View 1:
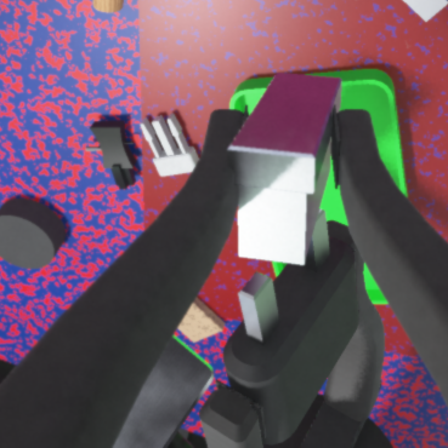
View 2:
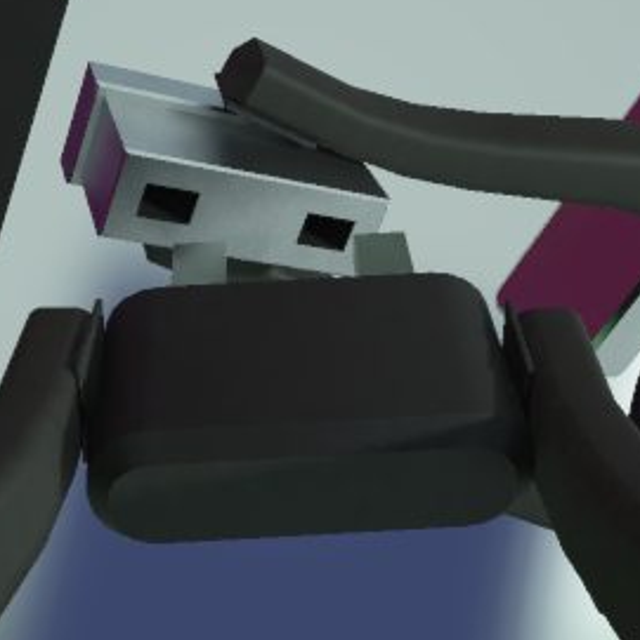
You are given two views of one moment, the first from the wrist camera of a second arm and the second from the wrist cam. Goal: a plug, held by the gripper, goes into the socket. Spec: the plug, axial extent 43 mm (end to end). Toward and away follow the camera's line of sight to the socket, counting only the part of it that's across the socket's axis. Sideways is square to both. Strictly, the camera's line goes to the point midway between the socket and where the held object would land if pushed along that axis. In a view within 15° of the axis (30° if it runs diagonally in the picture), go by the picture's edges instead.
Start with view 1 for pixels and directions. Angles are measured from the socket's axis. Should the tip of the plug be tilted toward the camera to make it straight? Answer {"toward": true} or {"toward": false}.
{"toward": false}

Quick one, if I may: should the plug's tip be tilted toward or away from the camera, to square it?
Away

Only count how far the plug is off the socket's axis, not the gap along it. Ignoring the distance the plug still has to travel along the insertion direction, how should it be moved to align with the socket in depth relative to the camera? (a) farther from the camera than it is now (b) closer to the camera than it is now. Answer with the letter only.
a

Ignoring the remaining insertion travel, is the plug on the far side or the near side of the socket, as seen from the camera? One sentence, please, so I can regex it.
It is on the near side.

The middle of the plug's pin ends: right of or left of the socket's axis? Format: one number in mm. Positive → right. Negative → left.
-1.1

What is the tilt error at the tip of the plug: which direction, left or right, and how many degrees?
Left, 7°

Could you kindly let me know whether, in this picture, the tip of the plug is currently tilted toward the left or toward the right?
The tip is tilted toward the left.

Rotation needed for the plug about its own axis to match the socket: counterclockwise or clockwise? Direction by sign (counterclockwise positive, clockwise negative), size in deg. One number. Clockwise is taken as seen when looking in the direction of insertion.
-22

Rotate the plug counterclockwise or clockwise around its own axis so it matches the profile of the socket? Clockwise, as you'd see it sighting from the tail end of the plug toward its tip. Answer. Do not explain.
Clockwise

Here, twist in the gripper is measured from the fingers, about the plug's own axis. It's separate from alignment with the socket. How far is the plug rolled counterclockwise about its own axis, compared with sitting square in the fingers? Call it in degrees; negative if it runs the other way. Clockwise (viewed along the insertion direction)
+1
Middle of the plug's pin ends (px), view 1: [284, 247]
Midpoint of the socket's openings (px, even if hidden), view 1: [290, 209]
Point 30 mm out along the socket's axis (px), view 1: [287, 321]
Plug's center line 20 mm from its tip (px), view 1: [294, 308]
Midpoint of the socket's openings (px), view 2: [249, 218]
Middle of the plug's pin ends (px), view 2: [289, 249]
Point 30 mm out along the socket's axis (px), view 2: [318, 355]
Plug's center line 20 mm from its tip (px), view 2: [298, 346]
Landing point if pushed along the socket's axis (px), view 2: [273, 219]
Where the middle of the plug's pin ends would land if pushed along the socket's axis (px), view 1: [284, 217]
